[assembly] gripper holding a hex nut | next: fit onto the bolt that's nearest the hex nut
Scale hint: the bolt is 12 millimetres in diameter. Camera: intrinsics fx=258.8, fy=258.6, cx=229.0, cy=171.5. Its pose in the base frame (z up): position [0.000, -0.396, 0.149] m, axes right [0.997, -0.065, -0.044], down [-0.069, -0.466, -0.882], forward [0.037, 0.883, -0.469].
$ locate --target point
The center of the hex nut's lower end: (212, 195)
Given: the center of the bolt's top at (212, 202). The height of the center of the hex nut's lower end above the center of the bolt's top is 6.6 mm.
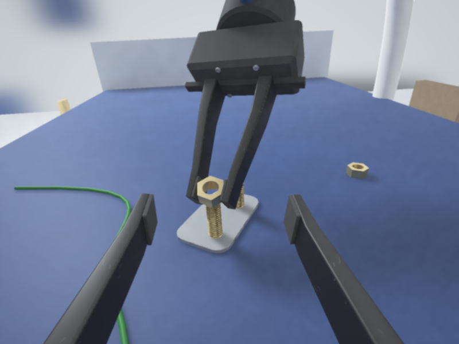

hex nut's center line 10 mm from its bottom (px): (210, 187)
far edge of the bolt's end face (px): (212, 198)
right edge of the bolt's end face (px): (220, 202)
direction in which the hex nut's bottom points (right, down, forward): [0.07, 0.64, 0.76]
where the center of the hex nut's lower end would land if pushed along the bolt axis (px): (212, 202)
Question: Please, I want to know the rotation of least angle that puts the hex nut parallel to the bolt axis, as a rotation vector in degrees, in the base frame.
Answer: [-22, 3, 0]
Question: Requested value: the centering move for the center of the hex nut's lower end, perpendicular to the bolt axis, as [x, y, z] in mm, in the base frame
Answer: [0.0, 0.1, 0.0]
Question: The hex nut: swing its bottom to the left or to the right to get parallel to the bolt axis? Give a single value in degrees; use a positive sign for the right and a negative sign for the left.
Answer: -3.7
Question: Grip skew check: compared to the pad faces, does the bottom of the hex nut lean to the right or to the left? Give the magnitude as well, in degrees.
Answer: 9.3° left
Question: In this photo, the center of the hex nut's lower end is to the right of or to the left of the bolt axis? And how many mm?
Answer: 0 mm
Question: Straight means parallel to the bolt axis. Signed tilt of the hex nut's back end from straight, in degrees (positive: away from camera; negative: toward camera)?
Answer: -21.5°
